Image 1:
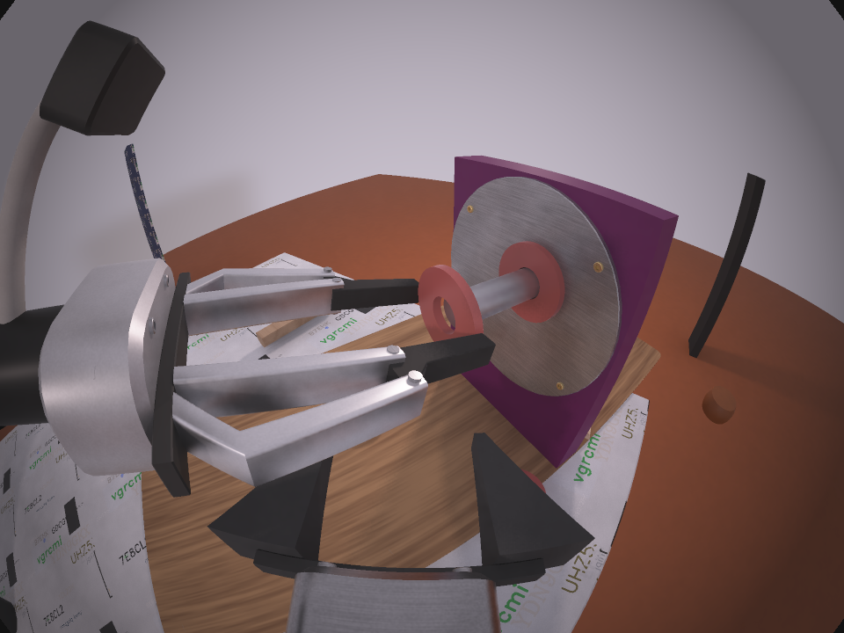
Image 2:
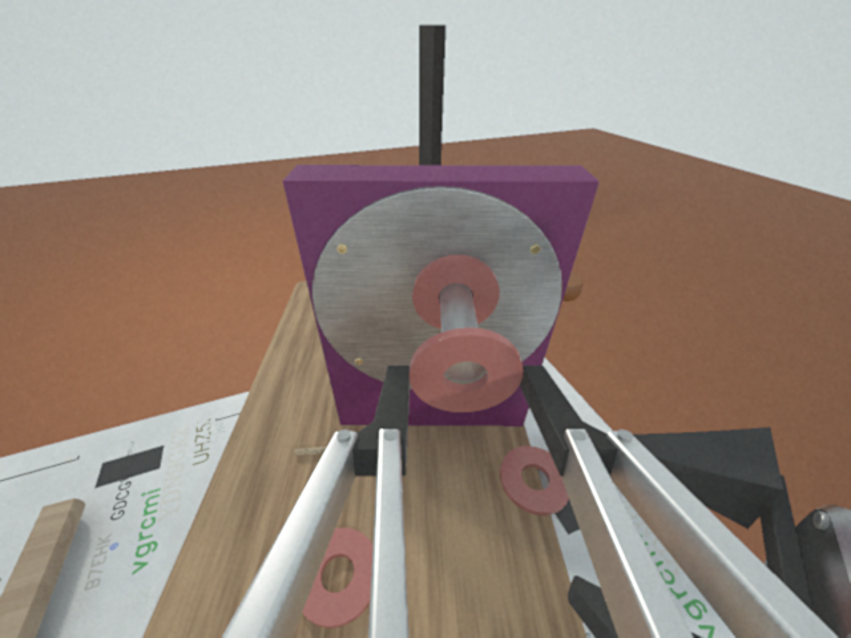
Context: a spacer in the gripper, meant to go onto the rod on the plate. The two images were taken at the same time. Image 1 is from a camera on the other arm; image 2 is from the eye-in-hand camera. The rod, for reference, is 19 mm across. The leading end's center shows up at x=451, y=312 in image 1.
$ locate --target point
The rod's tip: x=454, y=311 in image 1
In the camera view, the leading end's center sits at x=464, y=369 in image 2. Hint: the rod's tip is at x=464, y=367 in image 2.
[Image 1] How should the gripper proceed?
It's lined up and straight, so guide it straight on.
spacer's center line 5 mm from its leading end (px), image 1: x=443, y=315
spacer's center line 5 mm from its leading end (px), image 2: x=465, y=377
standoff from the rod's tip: 1.4 mm
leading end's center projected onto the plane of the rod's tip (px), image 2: x=464, y=367
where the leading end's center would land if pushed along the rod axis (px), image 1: x=454, y=311

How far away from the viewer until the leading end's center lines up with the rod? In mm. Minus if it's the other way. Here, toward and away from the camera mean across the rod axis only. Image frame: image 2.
0.0
